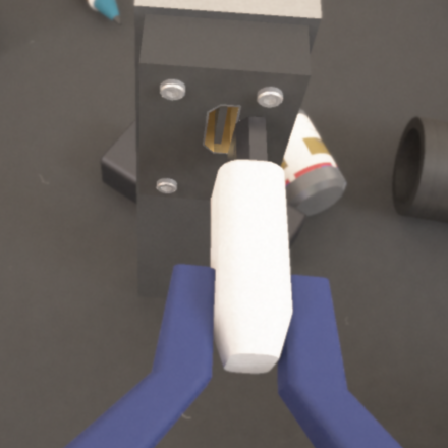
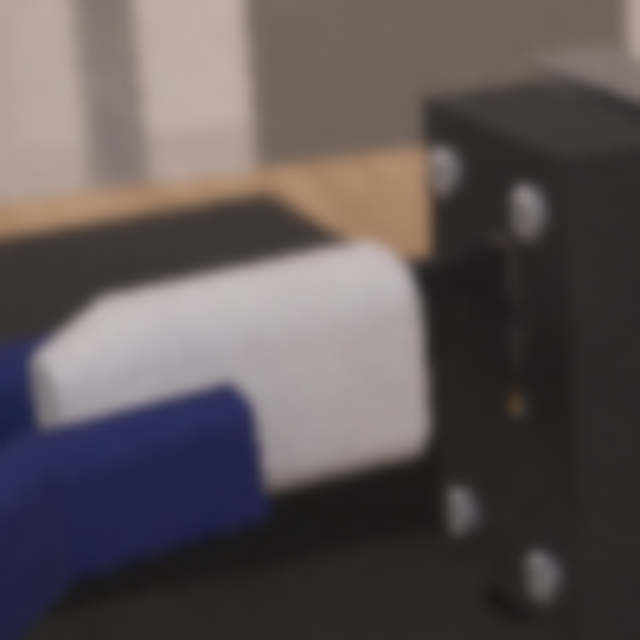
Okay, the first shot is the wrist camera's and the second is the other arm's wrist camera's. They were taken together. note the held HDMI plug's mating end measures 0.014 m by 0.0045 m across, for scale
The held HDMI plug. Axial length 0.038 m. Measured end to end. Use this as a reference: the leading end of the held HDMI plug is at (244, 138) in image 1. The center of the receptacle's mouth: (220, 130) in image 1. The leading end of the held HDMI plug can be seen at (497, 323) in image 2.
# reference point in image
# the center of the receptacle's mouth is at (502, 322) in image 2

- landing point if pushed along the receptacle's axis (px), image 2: (523, 318)
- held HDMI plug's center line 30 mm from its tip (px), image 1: (249, 309)
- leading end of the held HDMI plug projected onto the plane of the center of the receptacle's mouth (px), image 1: (244, 126)
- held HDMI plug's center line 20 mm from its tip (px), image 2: (269, 376)
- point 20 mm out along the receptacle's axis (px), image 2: (277, 365)
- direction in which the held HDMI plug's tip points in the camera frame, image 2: [0.93, -0.20, 0.31]
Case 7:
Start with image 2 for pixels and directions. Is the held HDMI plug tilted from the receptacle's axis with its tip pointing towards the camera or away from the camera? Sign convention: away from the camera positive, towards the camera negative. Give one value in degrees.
+1
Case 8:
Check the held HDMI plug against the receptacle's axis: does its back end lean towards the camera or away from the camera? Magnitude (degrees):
towards, 1°
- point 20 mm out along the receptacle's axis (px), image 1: (216, 232)
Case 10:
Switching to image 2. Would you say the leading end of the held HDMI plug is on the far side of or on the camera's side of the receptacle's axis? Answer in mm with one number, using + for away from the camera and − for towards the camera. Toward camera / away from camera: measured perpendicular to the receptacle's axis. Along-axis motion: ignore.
-4.4
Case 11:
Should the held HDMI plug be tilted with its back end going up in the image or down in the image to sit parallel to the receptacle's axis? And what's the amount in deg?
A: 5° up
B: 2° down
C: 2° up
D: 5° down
C
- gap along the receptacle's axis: 2.4 mm
